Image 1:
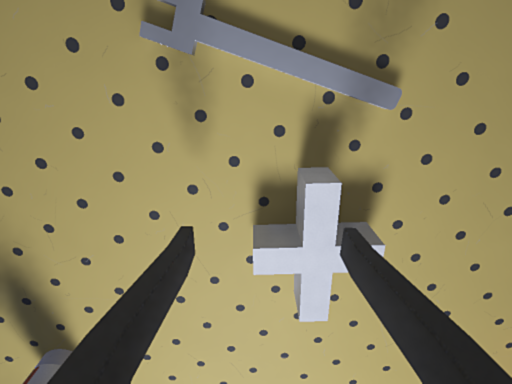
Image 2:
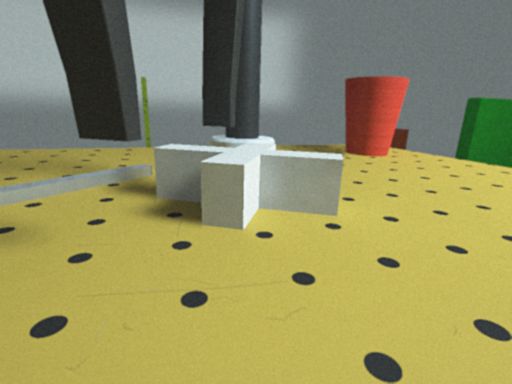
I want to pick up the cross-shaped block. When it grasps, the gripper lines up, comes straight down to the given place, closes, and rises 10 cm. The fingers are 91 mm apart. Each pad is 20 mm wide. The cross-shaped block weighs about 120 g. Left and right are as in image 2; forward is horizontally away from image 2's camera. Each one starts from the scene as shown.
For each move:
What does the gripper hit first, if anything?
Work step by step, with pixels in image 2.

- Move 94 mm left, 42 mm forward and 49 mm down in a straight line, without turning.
Path of the gripper's tip: (181, 130) to (64, 193)
Height above the table: 46 mm to -2 mm
After 91 mm, a finger hits the wrench at (125, 167).
Answer: The wrench

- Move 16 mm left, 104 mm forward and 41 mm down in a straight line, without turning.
Path of the gripper's tip: (181, 130) to (193, 168)
Height above the table: 46 mm to 5 mm
After 82 mm, a finger hits the cross-shaped block at (155, 173).
Answer: The cross-shaped block

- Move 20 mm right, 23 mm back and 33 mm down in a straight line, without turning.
Path of the gripper's tip: (181, 130) to (214, 207)
Height above the table: 46 mm to 13 mm
After 19 mm, a finger hits the cross-shaped block at (245, 149).
Answer: The cross-shaped block
